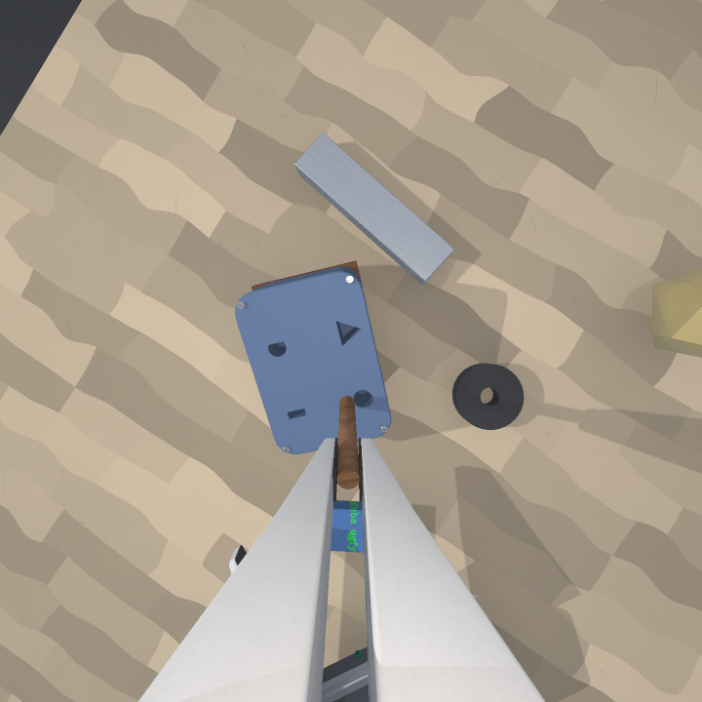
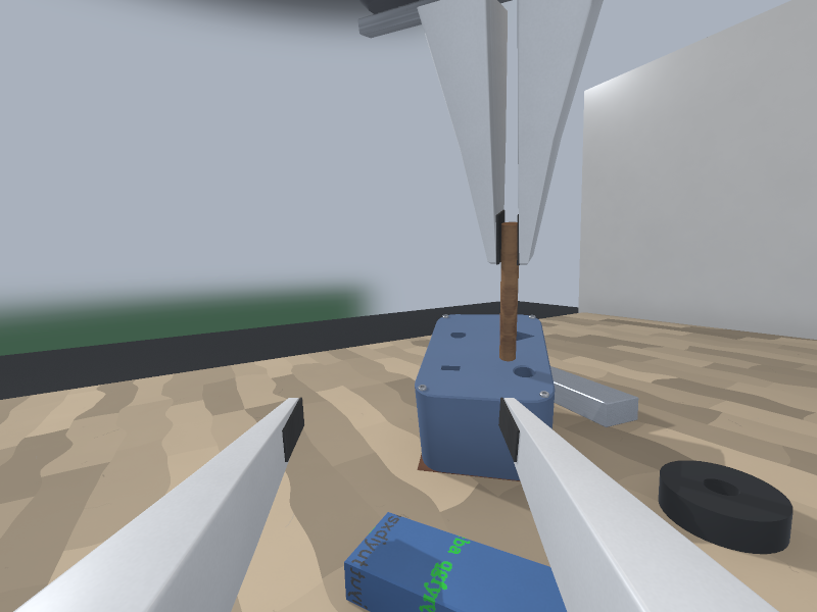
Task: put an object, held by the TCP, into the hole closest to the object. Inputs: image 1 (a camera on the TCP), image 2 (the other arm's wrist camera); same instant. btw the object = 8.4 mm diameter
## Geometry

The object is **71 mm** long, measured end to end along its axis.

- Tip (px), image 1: (347,402)
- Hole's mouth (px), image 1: (363,399)
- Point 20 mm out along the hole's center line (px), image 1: (364,414)
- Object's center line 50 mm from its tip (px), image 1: (347,449)
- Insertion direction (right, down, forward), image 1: [0.00, -0.27, 0.96]
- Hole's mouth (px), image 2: (524,371)
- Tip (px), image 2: (507,357)
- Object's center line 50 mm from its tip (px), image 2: (509,267)
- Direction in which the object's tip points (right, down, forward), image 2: [0.08, 0.92, 0.39]
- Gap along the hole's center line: 6.5 mm
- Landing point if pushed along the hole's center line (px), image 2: (507,367)
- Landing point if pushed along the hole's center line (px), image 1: (347,398)
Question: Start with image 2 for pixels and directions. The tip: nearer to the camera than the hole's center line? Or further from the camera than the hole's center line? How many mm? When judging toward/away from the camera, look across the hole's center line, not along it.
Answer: Further, 2.5 mm
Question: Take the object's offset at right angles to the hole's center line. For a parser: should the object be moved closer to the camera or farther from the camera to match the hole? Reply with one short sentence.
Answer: It should be moved closer to the camera.
